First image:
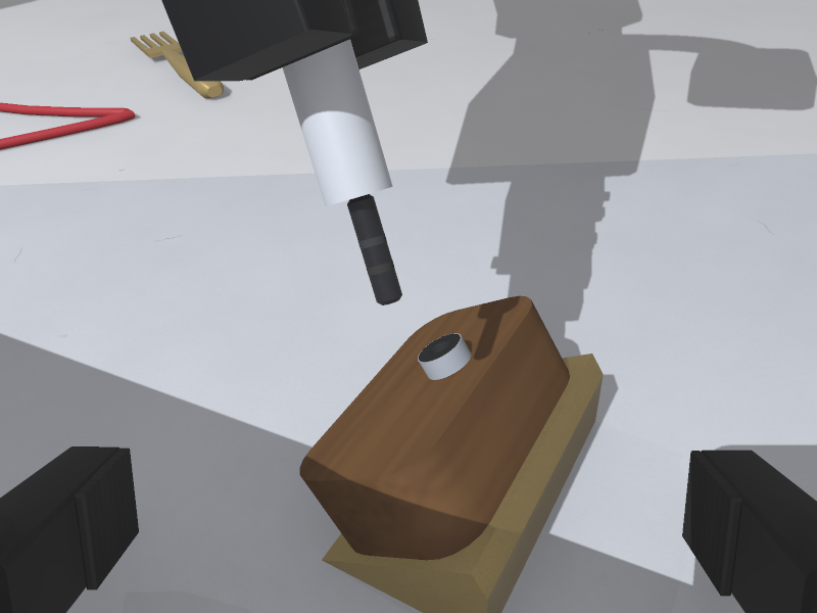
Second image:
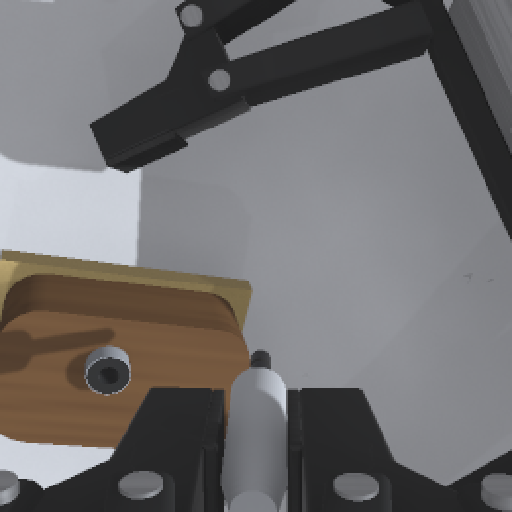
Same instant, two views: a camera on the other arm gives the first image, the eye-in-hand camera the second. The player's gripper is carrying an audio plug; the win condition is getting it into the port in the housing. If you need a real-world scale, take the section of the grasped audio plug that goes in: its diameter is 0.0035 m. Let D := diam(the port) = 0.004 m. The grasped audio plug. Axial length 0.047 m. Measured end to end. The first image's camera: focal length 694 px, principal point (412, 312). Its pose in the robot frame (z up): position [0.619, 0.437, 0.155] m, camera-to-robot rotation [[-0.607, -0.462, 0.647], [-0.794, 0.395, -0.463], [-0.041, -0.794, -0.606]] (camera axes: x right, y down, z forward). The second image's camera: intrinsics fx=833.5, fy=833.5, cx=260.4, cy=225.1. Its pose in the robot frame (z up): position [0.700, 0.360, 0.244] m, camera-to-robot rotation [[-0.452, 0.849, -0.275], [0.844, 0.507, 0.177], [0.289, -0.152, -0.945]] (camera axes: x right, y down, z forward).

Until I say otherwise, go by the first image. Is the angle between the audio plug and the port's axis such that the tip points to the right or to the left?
left

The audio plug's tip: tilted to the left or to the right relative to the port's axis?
left

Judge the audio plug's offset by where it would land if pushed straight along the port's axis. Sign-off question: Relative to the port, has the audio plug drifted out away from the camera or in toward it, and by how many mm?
In toward the camera, 29.5 mm

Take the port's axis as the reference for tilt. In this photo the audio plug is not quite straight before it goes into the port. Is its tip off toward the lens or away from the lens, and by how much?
Toward the lens, 6°

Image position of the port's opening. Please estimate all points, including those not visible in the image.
(439, 347)

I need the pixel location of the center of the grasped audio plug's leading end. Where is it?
(390, 302)

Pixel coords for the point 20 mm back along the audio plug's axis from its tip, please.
(344, 149)

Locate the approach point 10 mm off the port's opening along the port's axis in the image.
(412, 301)

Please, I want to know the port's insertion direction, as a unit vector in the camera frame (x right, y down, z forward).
[0.49, 0.82, 0.30]

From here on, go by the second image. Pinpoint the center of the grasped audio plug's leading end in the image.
(260, 358)

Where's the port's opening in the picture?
(108, 375)

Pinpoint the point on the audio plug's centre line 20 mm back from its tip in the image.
(257, 410)

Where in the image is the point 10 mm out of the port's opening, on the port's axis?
(110, 404)

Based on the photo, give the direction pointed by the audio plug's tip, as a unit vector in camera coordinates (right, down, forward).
[0.02, -0.24, 0.97]

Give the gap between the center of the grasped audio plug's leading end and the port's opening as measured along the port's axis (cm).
2.03

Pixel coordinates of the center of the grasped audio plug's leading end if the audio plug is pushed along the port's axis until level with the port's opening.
(240, 304)

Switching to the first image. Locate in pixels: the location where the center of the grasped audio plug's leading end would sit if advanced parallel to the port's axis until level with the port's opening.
(463, 423)

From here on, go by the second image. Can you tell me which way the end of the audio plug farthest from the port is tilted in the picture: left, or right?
Left

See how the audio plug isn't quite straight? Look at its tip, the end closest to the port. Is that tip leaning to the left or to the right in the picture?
Right
